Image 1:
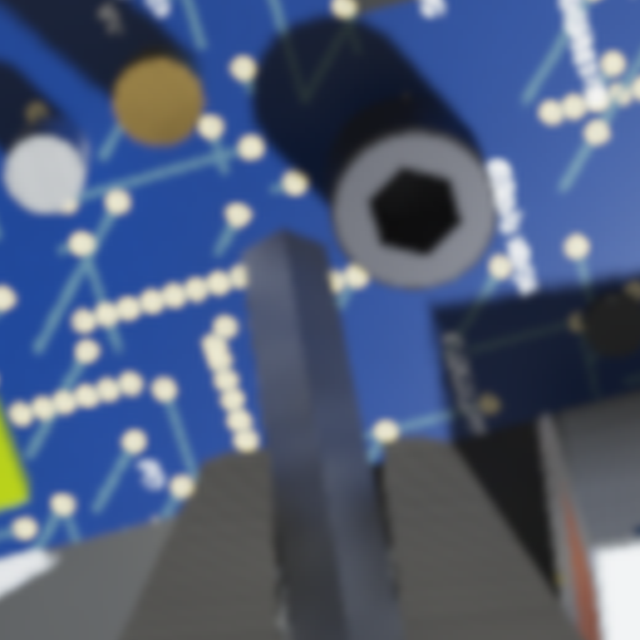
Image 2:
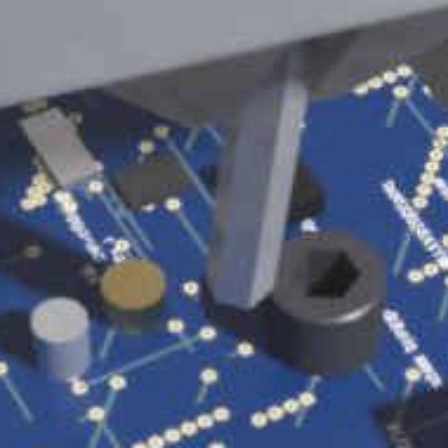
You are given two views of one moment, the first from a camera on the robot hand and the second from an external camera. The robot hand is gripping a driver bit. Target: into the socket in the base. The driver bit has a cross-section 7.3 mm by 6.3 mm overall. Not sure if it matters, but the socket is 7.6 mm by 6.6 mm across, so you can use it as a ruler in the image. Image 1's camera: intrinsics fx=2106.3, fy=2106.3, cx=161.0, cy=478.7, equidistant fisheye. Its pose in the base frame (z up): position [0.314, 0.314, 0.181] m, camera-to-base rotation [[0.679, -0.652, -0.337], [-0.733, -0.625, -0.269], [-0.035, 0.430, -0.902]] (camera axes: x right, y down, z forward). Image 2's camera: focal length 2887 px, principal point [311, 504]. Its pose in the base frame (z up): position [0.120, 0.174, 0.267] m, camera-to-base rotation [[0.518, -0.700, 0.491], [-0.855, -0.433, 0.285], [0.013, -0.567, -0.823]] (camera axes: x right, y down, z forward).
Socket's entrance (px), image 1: [415, 212]
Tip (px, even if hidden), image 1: [285, 267]
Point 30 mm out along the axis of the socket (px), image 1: [451, 361]
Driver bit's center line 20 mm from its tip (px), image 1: [308, 411]
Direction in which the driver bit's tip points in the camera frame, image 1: [-0.03, -0.56, 0.83]
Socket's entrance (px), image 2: [325, 273]
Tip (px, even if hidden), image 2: [238, 282]
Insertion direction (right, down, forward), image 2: [-0.01, 0.57, 0.82]
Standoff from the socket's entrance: 4.6 mm
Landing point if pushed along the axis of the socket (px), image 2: [239, 309]
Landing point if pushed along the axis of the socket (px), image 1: [284, 247]
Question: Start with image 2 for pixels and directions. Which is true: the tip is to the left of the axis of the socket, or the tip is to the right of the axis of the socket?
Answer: Left
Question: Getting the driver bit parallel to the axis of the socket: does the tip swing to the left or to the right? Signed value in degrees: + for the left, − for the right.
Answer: -5
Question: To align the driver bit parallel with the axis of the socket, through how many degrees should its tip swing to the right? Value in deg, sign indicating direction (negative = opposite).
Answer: 5
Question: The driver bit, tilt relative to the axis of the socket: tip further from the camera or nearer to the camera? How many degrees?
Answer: 8 degrees further
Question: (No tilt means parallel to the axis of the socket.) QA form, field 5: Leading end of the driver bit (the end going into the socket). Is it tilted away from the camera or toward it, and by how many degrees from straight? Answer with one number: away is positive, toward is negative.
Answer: 8°
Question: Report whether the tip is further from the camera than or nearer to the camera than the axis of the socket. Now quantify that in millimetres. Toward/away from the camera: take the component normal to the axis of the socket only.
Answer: 5.0 mm nearer
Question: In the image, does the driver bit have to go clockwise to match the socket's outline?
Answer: No.
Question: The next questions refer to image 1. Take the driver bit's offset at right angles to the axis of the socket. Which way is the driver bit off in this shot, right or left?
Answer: It's off to the left.
